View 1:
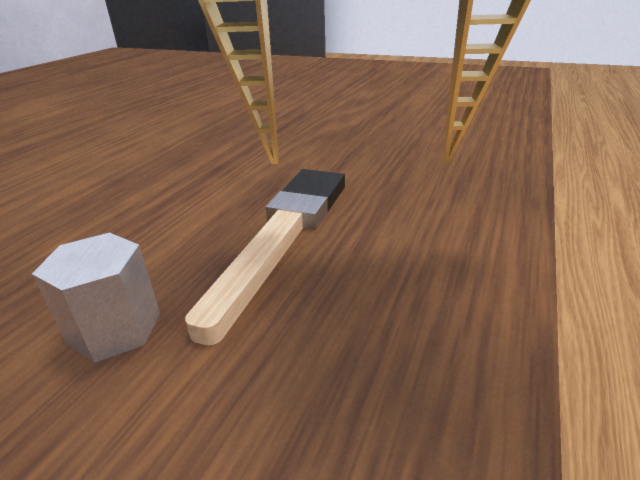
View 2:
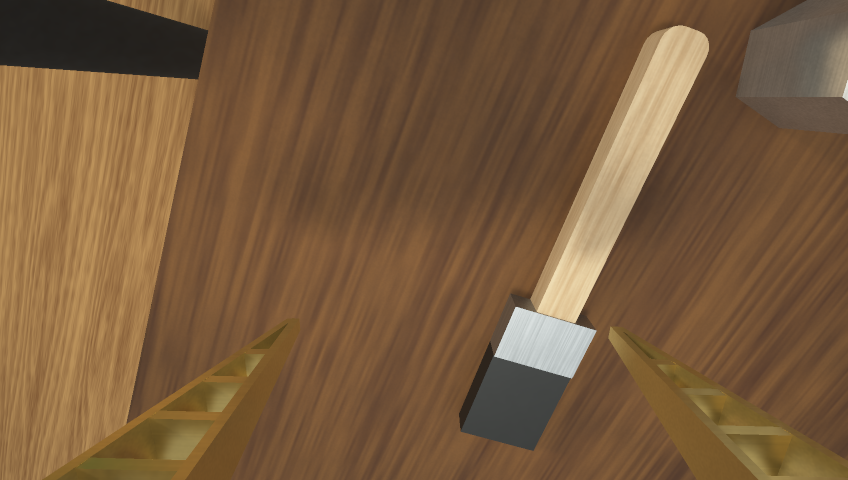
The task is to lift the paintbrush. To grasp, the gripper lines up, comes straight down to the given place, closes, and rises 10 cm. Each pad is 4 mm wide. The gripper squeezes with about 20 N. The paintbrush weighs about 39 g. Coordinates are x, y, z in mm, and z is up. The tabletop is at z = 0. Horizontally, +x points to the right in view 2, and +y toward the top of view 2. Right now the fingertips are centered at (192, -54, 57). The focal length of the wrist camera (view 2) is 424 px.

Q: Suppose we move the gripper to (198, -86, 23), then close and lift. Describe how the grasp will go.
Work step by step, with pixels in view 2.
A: Open fingertips: (343, 350) and (579, 356)
Their height above the table: 23 mm
Way in: clear.
Between the pads: nothing. They close 10 mm short of it.
Answer: The fingers miss it, and close on air.
